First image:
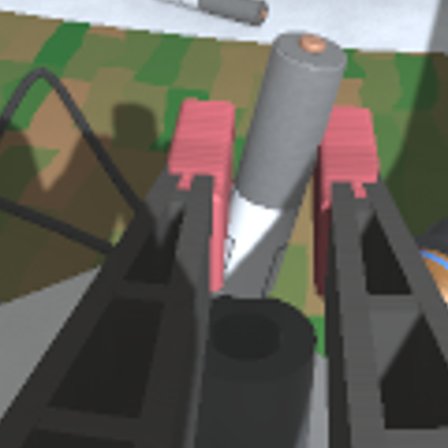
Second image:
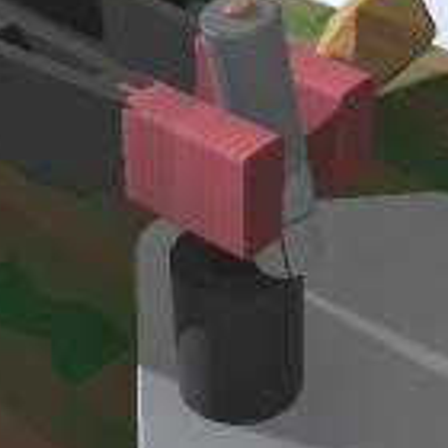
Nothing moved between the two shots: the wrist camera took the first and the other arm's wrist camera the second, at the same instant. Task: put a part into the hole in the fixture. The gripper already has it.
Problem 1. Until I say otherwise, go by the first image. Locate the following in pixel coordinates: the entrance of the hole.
(246, 335)
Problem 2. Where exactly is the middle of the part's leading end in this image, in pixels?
(241, 278)
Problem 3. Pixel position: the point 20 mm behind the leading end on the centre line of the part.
(270, 183)
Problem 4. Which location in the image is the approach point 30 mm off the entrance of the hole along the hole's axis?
(250, 181)
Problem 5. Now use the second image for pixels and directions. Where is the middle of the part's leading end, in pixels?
(288, 253)
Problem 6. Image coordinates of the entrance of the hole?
(236, 254)
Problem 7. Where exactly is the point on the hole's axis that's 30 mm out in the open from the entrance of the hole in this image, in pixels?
(229, 85)
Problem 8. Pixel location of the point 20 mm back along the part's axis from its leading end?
(268, 153)
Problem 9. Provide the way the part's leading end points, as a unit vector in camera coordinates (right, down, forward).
[0.16, 0.78, 0.61]
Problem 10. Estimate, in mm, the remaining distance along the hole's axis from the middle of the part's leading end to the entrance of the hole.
4 mm
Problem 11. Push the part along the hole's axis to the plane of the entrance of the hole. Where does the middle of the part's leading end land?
(289, 274)
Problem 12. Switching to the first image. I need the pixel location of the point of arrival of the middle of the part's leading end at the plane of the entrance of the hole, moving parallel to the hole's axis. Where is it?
(240, 296)
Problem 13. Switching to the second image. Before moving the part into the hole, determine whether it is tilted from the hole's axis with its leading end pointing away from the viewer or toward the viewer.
away
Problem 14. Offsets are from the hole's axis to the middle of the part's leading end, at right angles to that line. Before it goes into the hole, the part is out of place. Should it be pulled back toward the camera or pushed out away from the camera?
Pushed out
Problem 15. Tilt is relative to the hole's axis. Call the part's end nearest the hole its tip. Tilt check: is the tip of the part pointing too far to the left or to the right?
right
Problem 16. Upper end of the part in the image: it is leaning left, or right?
left
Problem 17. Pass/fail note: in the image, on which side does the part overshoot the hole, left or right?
Right
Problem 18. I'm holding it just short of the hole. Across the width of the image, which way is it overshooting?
To the right.
